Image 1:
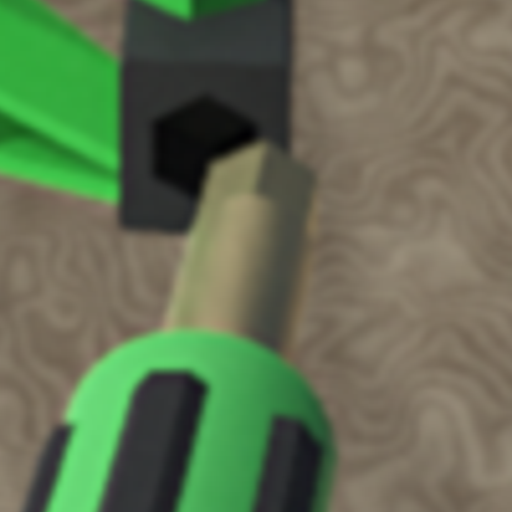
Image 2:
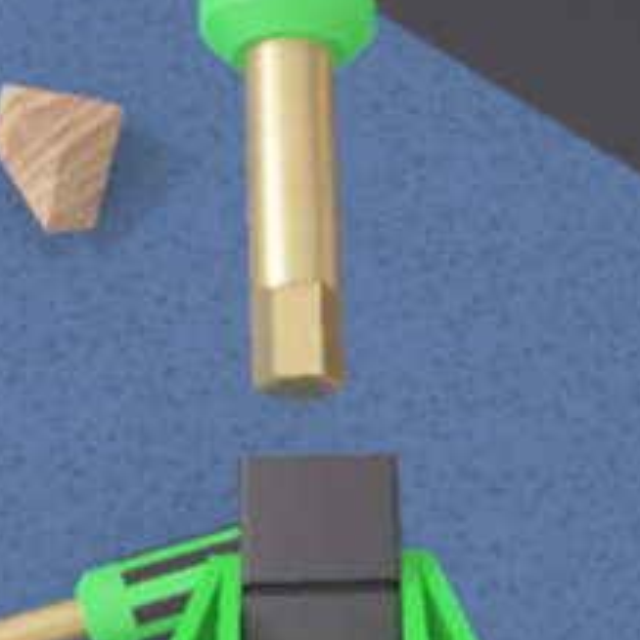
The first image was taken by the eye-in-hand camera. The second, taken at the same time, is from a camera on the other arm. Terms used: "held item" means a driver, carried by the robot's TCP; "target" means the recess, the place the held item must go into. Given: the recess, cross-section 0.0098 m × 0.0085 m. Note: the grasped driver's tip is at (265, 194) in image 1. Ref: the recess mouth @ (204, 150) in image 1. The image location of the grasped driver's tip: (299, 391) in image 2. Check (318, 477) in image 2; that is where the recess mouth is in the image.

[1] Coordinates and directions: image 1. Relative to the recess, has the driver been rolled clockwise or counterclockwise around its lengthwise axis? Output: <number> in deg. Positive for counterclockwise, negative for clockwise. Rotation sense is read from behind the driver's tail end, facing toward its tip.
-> 0
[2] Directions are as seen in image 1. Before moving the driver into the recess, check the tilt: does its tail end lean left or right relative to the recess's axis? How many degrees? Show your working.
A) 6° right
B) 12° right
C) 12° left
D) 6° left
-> Tip at (265, 194)
30 mm back along its center line: (218, 384)
If it were straight, that would be at (260, 389)
The difference has a component of 42.7 px left
At about 14.61 px/mm, that's 42.7 / 14.61 = 2.9 mm
Its tail end leans asin(2.9 / 30) = 6° that way, so its tip points right
Answer: D
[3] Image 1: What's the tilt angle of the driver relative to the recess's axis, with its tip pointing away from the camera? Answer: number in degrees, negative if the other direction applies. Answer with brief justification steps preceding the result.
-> If it were straight, the driver would be seen about 26° from end-on
It's seen about 26° from end-on
Its tail end leans 26 - 26 = 0°
Answer: 0
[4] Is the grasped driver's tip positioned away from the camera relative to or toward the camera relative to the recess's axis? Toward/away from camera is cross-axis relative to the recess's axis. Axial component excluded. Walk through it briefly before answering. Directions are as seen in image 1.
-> Image 1: tip at (265, 194), recess at (204, 150)
Image 2: tip at (299, 391), recess at (318, 477)
Let g be the gap along the axis, d the offset away from image 1's camera, and s the offset to the right in image 1
s ≈ 4.9 mm
In image 1 it looks 3.0 mm out along the axis: 0.43 g + 0.9 d - 0.02 s = 3.0
In image 2 it looks 8.8 mm out along the axis: 0.95 g + 0.01 d - 0.32 s = 8.8
Solving: g = 10.9 mm, d = -1.8 mm
Answer: toward
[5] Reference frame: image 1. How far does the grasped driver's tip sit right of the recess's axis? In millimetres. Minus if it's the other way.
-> 4.9
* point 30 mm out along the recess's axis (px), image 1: (193, 332)
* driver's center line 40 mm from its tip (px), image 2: (288, 26)
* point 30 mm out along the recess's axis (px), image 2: (311, 198)
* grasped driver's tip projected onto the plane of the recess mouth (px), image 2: (301, 494)
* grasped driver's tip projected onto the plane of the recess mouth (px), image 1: (267, 131)
